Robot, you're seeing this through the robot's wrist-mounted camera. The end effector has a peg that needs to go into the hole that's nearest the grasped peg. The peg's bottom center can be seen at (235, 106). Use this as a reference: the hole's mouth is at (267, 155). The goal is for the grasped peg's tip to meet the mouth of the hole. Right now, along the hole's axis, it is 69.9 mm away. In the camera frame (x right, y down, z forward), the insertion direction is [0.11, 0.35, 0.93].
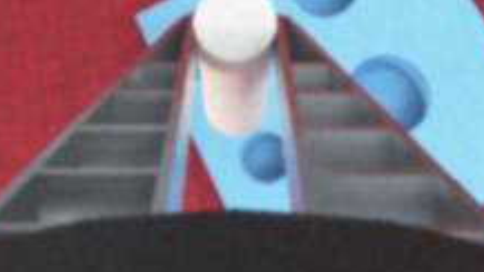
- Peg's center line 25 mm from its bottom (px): (235, 76)
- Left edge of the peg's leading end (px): (205, 106)
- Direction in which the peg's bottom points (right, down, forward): [0.01, 0.35, 0.94]
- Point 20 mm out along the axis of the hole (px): (263, 141)
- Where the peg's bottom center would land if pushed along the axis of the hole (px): (257, 163)
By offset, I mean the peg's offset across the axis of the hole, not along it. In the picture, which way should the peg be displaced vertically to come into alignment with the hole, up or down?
Up
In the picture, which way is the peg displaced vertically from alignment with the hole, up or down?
Down
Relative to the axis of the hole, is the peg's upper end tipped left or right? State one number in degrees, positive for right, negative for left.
6
